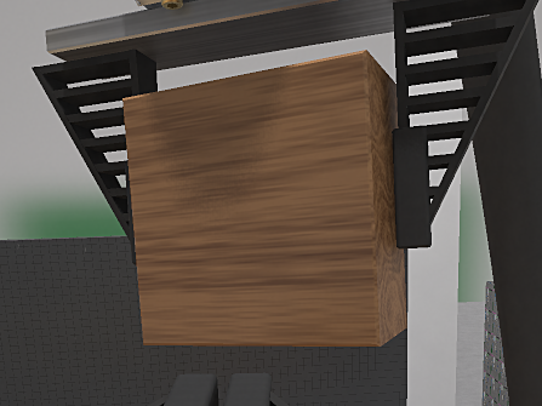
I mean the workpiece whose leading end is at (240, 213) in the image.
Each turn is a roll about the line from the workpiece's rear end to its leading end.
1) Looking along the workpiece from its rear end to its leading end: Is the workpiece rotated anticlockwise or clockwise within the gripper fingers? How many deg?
0°
